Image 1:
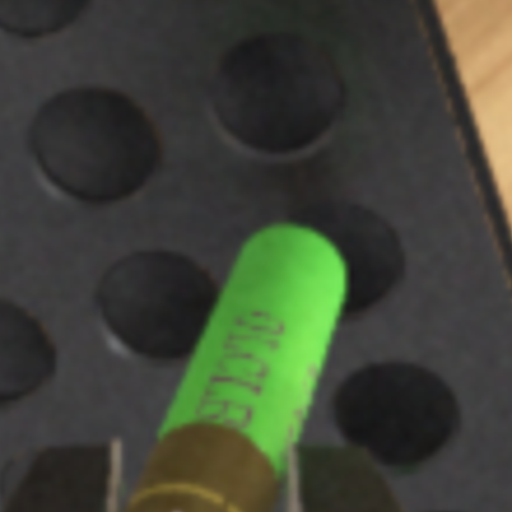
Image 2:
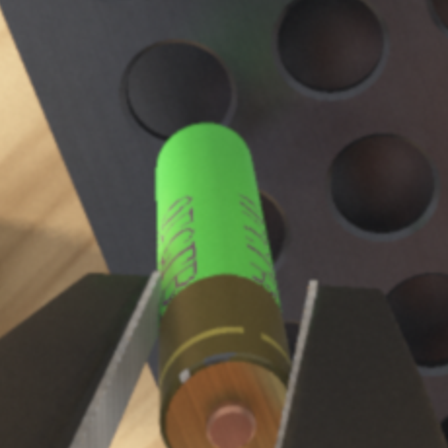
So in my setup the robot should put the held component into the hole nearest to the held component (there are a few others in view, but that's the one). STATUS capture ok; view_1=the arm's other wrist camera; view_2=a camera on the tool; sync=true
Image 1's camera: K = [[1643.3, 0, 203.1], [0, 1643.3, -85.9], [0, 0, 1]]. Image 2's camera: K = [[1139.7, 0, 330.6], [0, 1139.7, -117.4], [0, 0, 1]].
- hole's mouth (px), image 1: [336, 263]
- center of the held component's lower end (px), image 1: [292, 273]
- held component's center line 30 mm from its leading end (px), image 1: [220, 461]
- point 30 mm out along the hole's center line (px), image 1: [329, 443]
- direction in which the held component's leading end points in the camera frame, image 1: [0.24, -0.29, 0.93]
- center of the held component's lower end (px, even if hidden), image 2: [204, 166]
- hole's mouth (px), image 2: [178, 95]
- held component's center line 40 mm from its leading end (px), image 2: [226, 386]
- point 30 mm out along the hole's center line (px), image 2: [138, 211]
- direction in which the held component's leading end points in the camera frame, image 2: [-0.15, -0.19, 0.97]
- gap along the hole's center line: 10.0 mm
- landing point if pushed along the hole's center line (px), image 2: [213, 131]
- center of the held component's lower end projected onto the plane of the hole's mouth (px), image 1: [296, 222]

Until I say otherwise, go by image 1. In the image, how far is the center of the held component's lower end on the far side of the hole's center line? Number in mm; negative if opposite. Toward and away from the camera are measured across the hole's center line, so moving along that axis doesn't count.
-4.4

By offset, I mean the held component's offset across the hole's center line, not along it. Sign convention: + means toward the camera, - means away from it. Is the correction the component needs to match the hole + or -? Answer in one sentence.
The correction is -.

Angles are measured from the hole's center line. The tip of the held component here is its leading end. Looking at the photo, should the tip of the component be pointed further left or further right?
It should be pointed further left.

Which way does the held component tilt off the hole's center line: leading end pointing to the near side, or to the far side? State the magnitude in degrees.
0°

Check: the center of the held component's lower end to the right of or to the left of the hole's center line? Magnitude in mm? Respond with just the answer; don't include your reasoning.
left, 4.3 mm

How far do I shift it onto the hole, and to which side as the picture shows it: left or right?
4.3 mm to the right

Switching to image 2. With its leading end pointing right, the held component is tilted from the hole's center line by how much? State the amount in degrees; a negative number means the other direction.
-8

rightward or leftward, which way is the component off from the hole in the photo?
rightward
